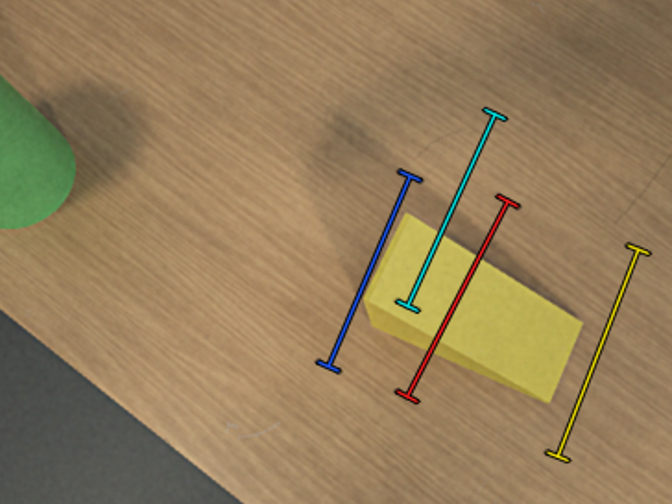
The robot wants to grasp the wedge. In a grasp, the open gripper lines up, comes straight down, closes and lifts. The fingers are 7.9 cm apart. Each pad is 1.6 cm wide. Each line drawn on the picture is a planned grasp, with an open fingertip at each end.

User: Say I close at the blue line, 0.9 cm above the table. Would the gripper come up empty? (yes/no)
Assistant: yes
